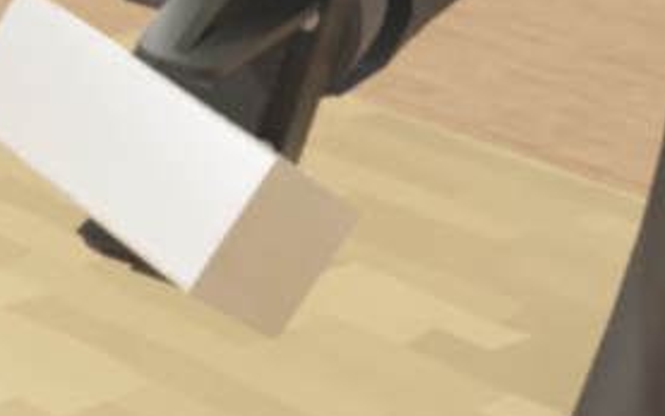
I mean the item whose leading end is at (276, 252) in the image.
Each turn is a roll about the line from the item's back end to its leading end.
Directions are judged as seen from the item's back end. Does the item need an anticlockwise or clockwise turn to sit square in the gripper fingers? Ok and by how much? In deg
Clockwise, 22°
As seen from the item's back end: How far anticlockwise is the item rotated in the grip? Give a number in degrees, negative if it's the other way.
22
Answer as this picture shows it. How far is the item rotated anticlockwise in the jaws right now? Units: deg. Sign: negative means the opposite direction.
-22
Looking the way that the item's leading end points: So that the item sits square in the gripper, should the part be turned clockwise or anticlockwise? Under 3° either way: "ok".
Clockwise
